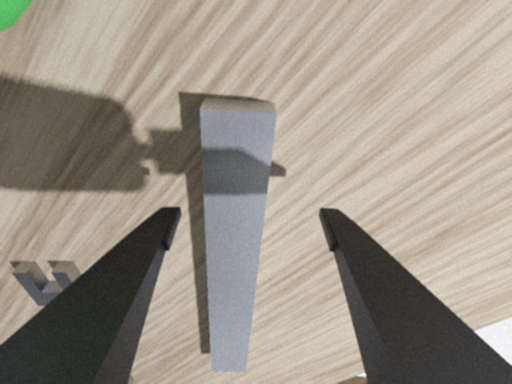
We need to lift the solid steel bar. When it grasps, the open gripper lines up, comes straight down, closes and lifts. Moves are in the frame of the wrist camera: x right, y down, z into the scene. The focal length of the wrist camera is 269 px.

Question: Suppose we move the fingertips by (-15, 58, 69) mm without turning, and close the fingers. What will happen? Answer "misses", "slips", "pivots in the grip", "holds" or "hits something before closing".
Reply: holds
